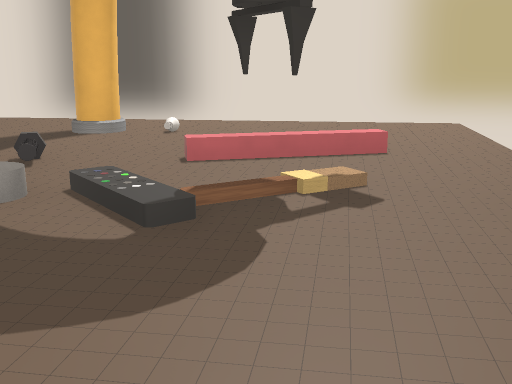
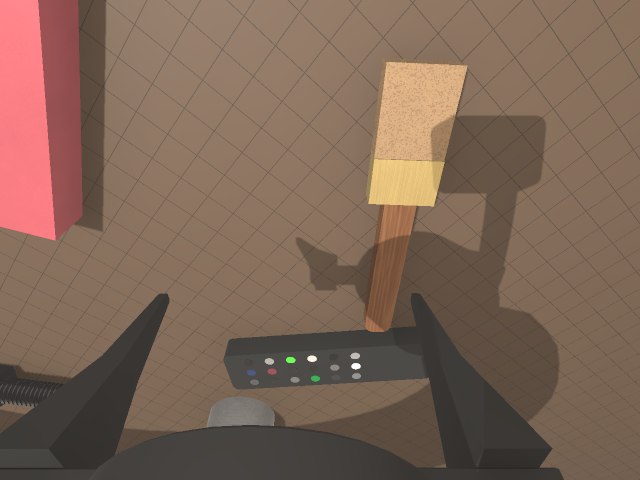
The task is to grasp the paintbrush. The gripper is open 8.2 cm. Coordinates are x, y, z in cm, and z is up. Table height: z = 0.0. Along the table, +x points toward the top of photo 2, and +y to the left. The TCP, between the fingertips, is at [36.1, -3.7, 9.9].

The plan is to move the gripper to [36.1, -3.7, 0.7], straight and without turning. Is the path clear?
No

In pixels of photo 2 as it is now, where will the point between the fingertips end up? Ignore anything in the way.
[301, 181]
